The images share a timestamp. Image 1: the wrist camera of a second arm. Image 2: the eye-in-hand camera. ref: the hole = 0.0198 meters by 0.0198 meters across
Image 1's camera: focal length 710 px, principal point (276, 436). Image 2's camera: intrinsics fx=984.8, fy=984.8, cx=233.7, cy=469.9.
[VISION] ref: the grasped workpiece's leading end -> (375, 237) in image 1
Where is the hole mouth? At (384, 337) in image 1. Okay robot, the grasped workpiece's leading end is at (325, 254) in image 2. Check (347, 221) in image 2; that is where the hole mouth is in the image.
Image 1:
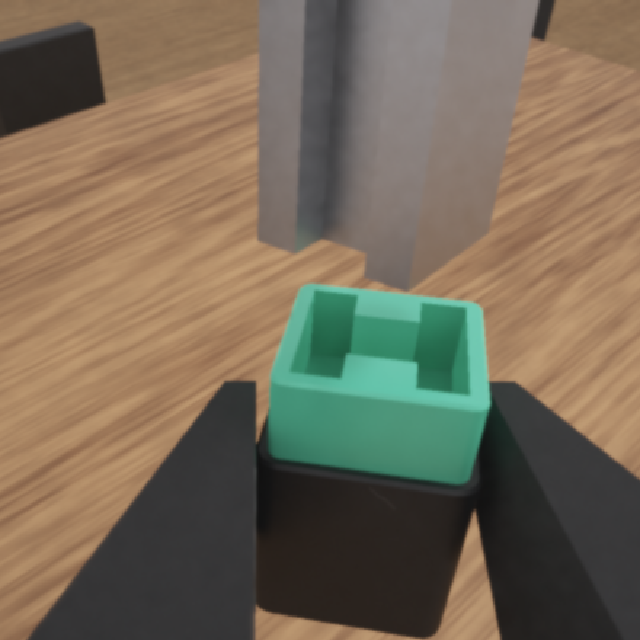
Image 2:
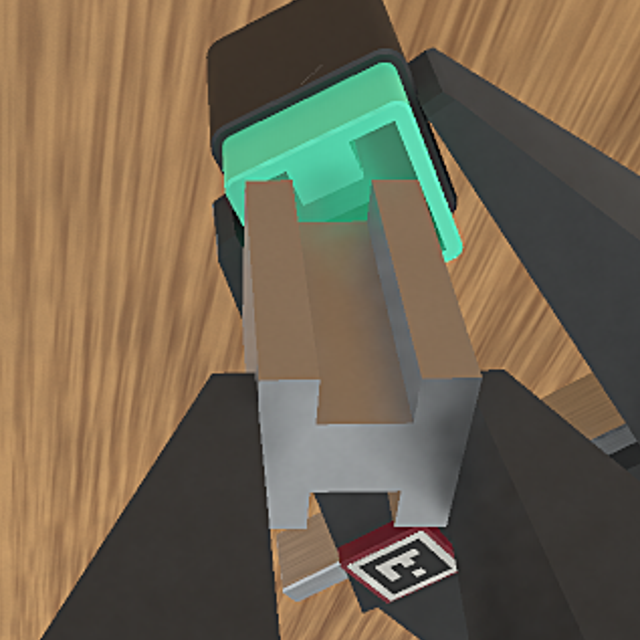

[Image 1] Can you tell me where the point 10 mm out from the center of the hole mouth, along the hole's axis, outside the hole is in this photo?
(396, 259)
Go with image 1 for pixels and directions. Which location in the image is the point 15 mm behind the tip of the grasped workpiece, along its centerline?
(391, 96)
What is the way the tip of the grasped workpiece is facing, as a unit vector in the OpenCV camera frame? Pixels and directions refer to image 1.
[-0.02, 0.78, 0.63]
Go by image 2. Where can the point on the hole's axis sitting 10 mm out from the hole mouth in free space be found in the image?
(357, 266)
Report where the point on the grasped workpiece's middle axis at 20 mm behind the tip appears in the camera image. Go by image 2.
(343, 362)
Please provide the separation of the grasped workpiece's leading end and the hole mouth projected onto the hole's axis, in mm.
10.8
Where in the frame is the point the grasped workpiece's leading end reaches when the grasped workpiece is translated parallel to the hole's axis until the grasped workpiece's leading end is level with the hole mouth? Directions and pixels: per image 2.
(316, 207)
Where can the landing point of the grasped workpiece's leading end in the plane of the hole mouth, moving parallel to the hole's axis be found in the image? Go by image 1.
(364, 319)
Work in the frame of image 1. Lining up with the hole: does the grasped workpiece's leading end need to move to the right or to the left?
right
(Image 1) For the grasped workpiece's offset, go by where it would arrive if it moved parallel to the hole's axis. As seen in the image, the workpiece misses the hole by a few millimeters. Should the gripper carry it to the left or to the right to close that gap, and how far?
To the right, 2.7 mm
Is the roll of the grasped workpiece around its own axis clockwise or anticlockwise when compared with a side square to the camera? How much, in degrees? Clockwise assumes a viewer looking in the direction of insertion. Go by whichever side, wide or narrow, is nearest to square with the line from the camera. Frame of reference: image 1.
29 degrees clockwise
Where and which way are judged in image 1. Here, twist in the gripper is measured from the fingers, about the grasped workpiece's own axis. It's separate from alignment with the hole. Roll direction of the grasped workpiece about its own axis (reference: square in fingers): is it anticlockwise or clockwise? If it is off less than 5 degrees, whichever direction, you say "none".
none
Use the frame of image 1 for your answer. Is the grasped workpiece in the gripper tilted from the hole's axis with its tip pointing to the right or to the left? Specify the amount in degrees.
1 degree right
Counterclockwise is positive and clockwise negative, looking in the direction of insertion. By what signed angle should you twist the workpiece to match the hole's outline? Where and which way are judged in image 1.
+27°
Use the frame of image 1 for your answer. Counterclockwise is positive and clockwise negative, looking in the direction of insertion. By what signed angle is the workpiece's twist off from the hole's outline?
-27°
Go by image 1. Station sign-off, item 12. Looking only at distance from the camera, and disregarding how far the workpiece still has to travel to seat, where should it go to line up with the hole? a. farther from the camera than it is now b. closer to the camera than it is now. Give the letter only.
b
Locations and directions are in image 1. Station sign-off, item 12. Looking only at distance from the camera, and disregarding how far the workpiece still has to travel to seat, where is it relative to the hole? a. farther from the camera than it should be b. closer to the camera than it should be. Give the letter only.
a
